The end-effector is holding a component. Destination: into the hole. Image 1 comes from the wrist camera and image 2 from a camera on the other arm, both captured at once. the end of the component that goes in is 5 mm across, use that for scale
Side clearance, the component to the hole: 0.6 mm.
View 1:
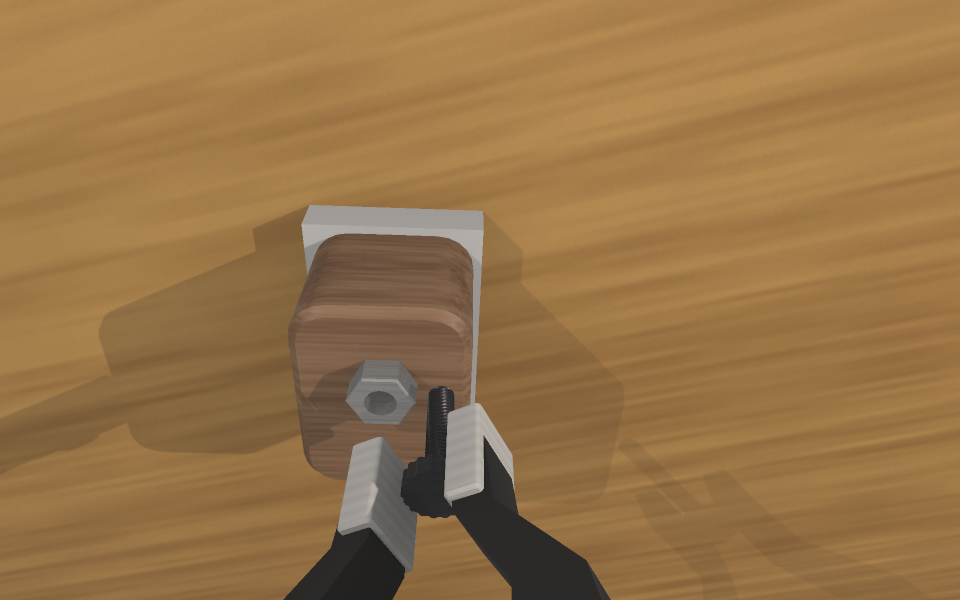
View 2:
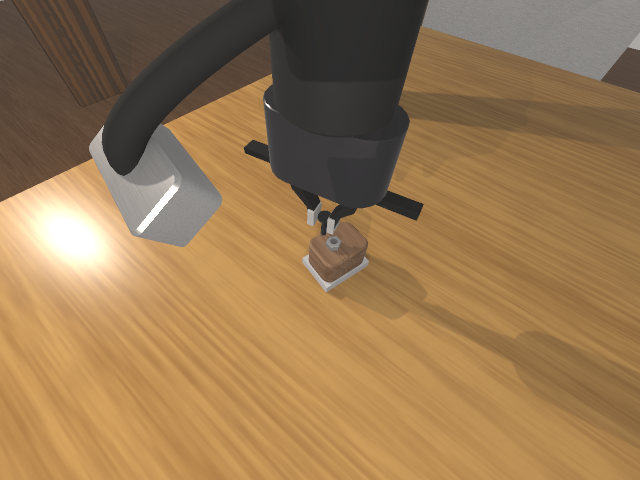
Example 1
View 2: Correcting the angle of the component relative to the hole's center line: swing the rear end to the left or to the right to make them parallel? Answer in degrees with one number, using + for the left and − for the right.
0

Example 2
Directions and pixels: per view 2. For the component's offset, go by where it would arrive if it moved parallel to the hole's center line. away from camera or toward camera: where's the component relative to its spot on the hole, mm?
away from camera, 6.6 mm

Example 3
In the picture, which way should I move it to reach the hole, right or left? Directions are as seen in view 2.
right
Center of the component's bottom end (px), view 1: (441, 395)
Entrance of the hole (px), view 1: (380, 403)
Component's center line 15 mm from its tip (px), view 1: (439, 456)
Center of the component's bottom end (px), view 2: (323, 233)
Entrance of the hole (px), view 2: (333, 241)
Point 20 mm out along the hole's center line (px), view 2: (336, 226)
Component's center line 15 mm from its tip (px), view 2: (324, 222)
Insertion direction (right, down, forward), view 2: [-0.05, 0.59, 0.81]
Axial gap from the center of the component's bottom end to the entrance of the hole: 0.2 mm
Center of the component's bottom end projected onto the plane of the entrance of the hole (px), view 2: (323, 233)
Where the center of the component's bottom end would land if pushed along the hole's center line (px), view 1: (441, 394)

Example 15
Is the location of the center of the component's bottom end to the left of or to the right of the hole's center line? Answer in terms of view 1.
Right

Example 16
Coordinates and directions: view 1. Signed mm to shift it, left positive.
11.1 mm
